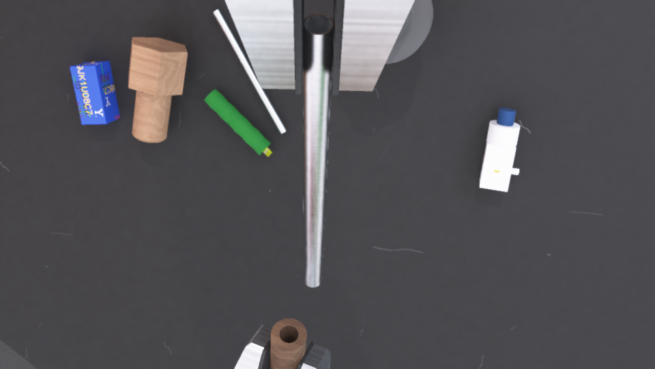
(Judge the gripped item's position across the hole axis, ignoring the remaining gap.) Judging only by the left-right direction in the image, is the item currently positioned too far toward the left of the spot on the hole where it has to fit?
No

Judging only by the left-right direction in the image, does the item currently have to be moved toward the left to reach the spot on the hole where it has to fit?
Yes

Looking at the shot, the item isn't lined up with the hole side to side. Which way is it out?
Right

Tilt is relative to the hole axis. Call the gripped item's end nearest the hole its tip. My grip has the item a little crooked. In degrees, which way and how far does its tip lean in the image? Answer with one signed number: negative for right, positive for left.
-2.6°

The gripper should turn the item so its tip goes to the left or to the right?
So the tip goes to the left.

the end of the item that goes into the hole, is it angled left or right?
right

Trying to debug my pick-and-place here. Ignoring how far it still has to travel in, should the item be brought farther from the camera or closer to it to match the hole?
Closer

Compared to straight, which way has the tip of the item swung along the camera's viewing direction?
Away from the camera
